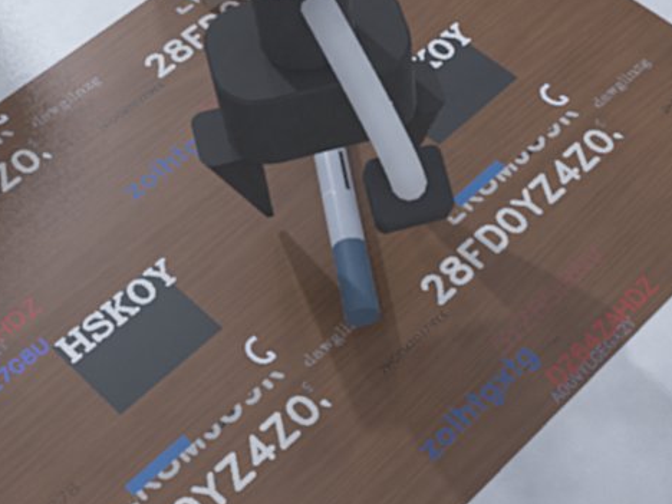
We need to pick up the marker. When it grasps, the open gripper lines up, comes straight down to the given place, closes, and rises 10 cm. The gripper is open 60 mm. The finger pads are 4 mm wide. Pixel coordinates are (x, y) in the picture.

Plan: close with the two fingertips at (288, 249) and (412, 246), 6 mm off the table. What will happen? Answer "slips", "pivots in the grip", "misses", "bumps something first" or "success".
success
